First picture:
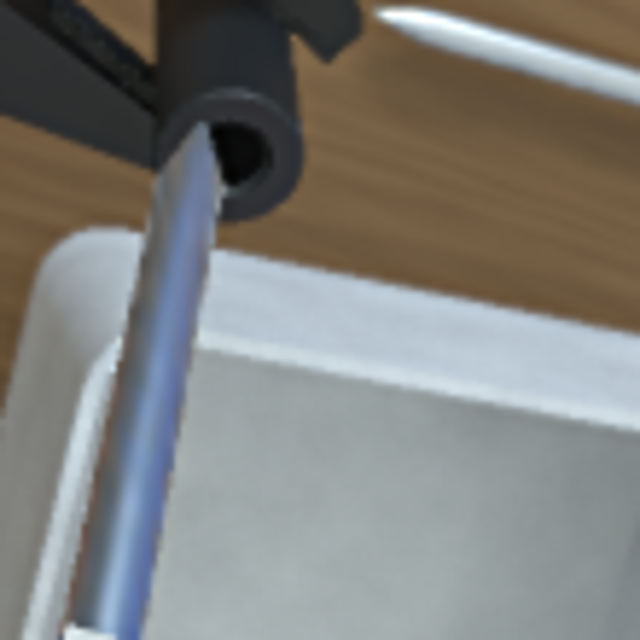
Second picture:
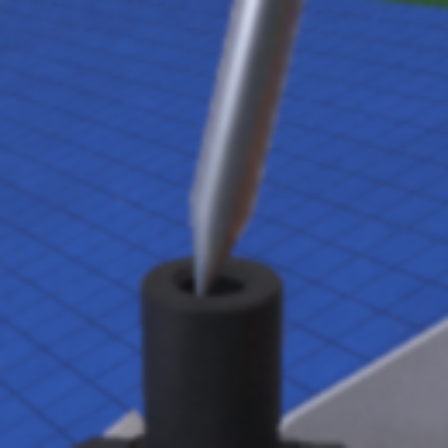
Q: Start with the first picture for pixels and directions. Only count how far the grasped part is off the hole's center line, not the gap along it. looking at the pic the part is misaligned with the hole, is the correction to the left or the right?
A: to the right
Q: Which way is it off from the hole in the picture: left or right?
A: Left
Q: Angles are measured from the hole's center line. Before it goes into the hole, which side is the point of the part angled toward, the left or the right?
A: It's angled toward the right.
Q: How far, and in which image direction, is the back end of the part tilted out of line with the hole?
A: 8.0° to the left
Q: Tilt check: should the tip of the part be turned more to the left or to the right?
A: left
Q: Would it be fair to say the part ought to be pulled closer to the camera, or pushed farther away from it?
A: pushed
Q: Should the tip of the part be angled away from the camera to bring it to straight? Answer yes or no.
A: yes
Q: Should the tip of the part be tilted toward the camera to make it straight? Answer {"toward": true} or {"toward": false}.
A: {"toward": false}
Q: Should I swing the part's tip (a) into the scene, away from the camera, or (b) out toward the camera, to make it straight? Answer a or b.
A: a
